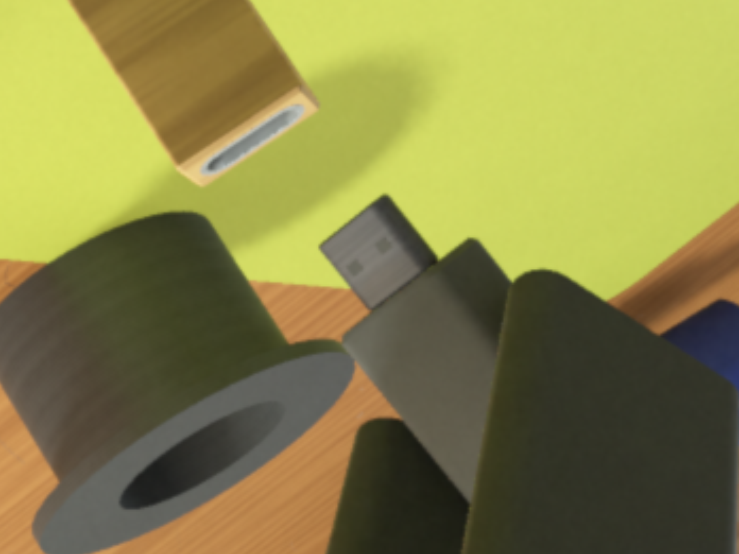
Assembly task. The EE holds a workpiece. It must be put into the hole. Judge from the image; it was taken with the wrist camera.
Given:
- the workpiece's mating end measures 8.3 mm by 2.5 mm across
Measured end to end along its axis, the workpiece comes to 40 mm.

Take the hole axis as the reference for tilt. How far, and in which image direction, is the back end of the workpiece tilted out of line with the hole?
5° to the right

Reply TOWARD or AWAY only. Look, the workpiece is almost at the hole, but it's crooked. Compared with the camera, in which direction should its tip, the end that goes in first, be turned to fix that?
AWAY

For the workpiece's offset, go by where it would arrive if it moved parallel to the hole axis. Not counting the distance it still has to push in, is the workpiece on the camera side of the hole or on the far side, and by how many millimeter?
On the far side, 3.7 mm.

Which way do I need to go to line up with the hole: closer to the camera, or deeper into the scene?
Closer to the camera.

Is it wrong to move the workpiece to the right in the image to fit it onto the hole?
Yes
